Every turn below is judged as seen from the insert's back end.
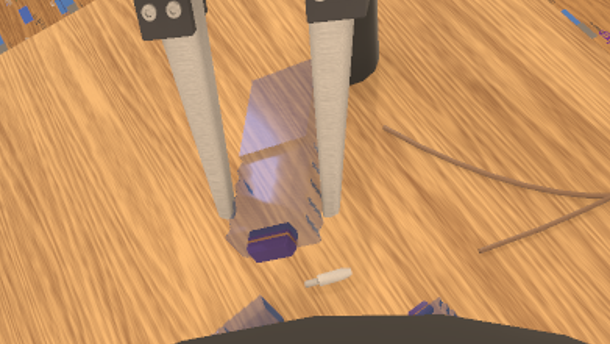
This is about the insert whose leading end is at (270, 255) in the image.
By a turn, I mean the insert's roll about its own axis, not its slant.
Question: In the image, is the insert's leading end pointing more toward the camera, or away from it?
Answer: Toward
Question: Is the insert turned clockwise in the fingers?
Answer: Yes
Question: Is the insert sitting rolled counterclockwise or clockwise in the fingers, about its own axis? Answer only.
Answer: Clockwise
